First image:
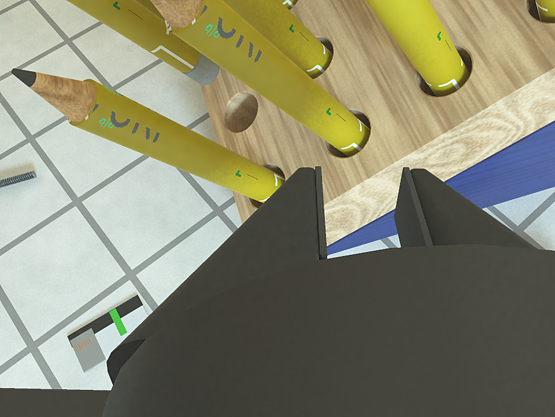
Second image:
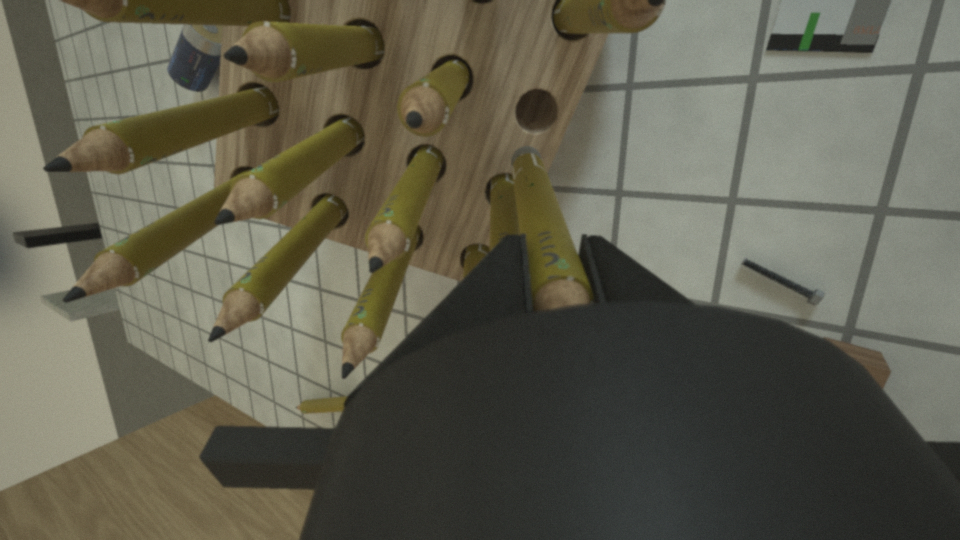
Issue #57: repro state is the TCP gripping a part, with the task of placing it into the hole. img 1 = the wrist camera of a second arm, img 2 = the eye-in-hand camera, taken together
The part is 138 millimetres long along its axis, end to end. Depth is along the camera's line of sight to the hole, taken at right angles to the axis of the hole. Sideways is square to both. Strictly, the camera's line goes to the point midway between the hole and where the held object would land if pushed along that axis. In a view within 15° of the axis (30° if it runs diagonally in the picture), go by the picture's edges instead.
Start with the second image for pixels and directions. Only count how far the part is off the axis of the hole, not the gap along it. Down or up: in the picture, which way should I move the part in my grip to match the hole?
up
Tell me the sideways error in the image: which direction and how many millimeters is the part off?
Left, 4.5 mm
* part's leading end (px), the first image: (209, 72)
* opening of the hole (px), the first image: (240, 112)
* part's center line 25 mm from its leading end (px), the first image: (169, 45)
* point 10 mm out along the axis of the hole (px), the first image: (226, 103)
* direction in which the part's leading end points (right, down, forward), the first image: [0.56, 0.23, 0.80]
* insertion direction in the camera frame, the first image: [0.56, 0.23, 0.80]
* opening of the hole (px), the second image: (536, 111)
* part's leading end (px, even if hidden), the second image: (526, 160)
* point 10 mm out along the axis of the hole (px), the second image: (538, 115)
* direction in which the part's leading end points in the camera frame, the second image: [0.03, -0.48, 0.88]
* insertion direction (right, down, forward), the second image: [0.03, -0.48, 0.88]
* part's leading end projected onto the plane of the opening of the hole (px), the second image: (524, 154)
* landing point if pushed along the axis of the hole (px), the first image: (225, 82)
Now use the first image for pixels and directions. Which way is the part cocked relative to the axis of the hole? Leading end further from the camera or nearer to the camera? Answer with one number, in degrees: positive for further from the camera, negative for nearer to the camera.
0
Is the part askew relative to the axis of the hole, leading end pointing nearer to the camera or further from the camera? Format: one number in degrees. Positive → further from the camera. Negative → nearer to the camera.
0
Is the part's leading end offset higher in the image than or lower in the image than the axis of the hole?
higher
